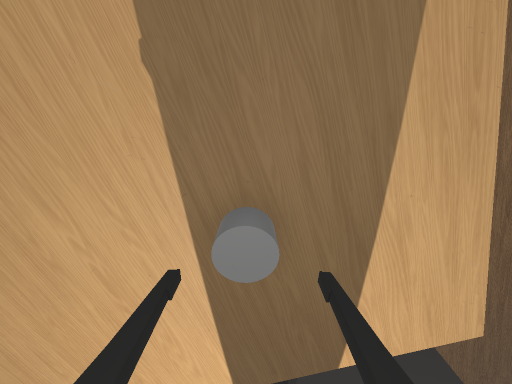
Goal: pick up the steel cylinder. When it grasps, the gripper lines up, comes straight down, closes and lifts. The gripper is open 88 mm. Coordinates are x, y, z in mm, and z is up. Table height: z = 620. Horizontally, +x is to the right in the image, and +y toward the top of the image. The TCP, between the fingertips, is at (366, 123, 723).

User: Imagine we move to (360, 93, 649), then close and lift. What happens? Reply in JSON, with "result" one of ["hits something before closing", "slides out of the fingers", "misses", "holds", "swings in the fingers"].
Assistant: {"result": "holds"}

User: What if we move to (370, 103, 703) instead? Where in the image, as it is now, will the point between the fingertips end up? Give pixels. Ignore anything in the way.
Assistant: (256, 275)

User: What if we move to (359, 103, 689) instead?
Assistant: (243, 264)

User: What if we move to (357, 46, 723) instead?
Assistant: (240, 354)

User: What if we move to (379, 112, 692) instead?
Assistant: (267, 257)
